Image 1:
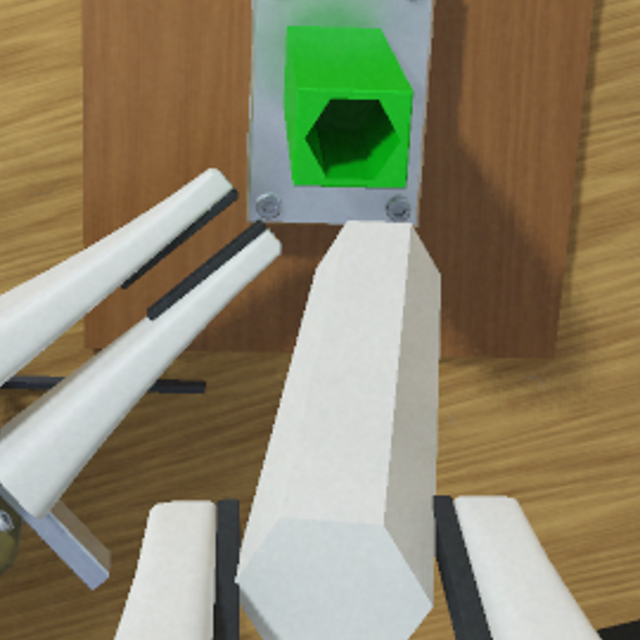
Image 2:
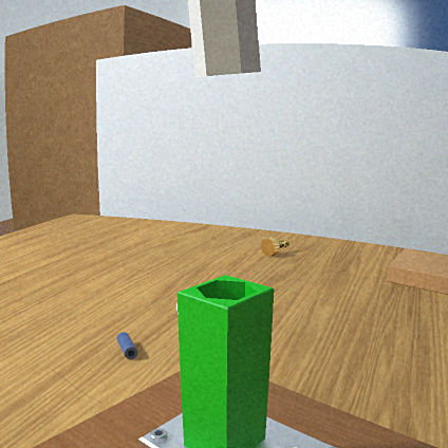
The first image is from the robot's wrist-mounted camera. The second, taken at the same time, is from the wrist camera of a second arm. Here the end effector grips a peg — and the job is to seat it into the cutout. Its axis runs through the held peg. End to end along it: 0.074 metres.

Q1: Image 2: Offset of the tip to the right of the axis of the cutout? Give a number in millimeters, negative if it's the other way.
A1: -0.4
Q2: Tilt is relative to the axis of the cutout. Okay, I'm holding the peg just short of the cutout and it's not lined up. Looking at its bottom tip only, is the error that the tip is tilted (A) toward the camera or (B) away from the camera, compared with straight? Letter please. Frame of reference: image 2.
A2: B
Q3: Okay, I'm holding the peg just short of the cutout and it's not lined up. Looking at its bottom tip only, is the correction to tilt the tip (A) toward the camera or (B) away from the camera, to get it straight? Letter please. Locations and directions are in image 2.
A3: A
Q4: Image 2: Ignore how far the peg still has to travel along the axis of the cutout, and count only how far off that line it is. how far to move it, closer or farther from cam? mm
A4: farther, 1.9 mm
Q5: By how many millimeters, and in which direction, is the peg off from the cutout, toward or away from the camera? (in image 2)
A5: 1.9 mm toward the camera
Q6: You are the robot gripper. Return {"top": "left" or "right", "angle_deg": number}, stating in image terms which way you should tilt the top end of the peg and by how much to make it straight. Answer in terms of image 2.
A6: {"top": "right", "angle_deg": 5.6}
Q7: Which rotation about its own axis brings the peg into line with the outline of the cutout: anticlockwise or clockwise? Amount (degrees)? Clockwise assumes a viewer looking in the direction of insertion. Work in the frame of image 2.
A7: 2.3° clockwise
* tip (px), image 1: (378, 272)
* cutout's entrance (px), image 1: (352, 139)
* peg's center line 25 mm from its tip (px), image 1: (366, 349)
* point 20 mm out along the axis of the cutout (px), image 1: (362, 171)
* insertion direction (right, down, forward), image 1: [-0.02, -0.28, 0.96]
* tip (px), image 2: (227, 74)
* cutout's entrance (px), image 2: (226, 289)
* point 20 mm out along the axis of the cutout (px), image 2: (227, 225)
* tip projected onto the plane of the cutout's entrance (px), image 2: (224, 291)
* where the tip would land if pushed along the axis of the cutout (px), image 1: (343, 143)
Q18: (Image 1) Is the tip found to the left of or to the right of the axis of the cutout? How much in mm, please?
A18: 1.9 mm left
